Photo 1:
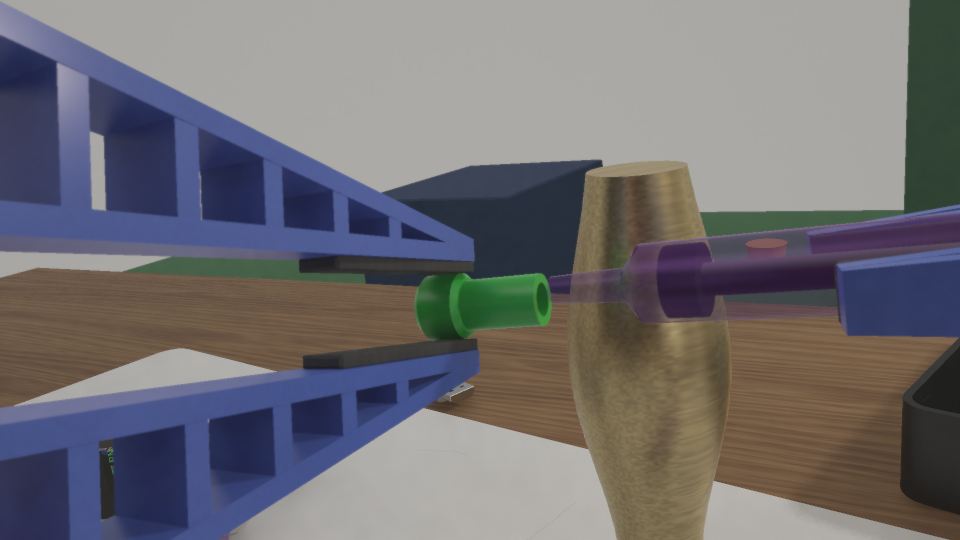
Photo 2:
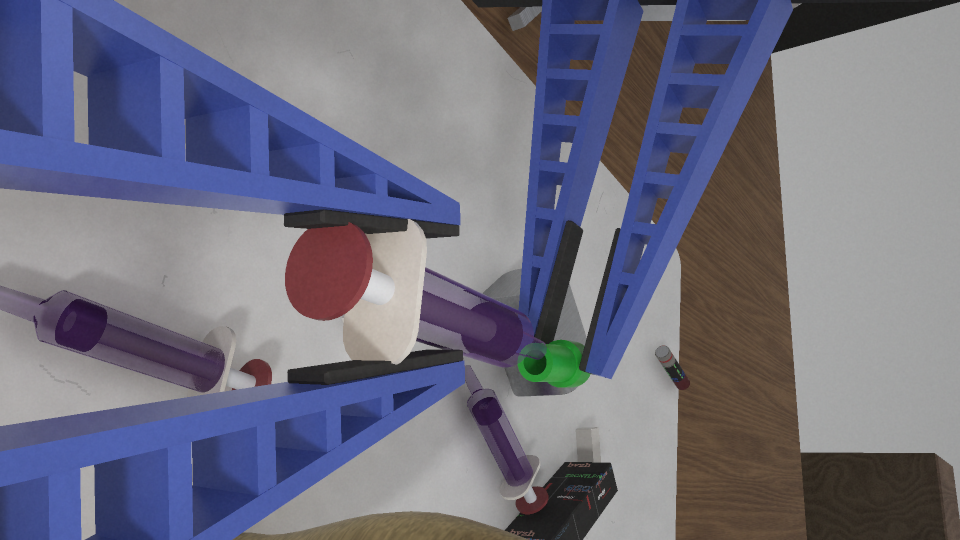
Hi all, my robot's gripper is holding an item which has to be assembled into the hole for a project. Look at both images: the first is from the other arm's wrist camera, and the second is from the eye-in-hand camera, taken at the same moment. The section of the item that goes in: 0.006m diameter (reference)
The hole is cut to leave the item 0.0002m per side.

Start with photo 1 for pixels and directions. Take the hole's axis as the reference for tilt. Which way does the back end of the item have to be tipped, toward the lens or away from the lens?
Away from the lens
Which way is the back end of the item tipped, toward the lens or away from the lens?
Toward the lens
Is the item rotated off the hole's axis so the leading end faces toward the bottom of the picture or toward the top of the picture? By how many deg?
1 deg up
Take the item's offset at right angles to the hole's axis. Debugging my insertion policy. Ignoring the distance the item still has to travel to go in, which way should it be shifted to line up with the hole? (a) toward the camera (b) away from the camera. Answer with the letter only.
b
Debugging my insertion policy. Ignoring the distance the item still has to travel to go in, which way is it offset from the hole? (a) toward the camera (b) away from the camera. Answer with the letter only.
a
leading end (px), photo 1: (552, 289)
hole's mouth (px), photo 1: (542, 299)
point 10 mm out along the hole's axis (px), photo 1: (595, 295)
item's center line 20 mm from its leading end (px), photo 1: (662, 282)
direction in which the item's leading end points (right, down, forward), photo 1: [-0.85, 0.07, 0.52]
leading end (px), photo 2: (537, 349)
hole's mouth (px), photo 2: (535, 362)
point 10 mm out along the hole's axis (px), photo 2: (516, 361)
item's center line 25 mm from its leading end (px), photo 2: (490, 331)
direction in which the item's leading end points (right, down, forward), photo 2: [0.47, 0.24, 0.85]
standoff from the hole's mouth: 3.2 mm
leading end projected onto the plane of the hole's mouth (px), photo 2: (543, 350)
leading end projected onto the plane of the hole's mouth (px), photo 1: (535, 291)
